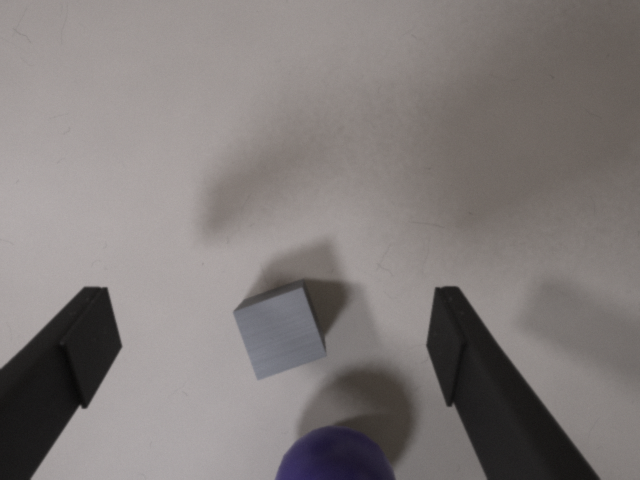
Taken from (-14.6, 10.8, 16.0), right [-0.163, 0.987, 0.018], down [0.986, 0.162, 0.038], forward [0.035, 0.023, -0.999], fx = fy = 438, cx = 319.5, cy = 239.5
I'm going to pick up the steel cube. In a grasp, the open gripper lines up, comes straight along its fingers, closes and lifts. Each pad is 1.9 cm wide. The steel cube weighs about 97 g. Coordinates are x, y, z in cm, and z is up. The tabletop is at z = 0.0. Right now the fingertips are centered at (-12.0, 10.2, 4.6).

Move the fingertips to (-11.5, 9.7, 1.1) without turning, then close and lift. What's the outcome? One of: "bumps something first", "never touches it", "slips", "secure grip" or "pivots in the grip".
secure grip

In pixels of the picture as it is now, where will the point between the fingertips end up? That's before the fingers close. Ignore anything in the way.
(266, 307)

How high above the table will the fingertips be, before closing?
1.1 cm
